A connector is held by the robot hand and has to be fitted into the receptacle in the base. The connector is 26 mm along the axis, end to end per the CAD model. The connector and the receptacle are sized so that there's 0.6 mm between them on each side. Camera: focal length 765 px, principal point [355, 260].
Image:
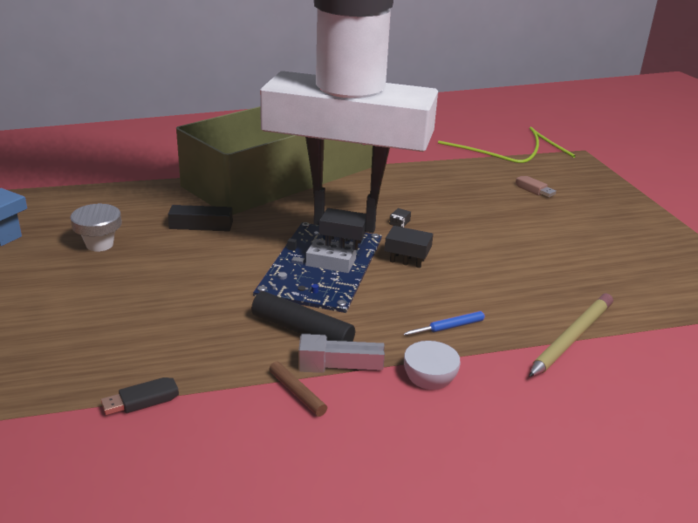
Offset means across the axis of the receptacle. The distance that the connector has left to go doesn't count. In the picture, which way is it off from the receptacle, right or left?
right
